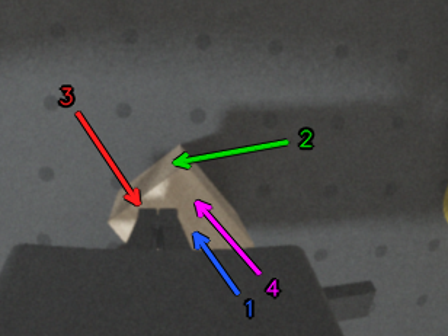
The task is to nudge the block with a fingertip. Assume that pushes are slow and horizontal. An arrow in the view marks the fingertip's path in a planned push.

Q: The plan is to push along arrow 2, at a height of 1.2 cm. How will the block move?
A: It slides, and turns counterclockwise by about 40° (seen from above).
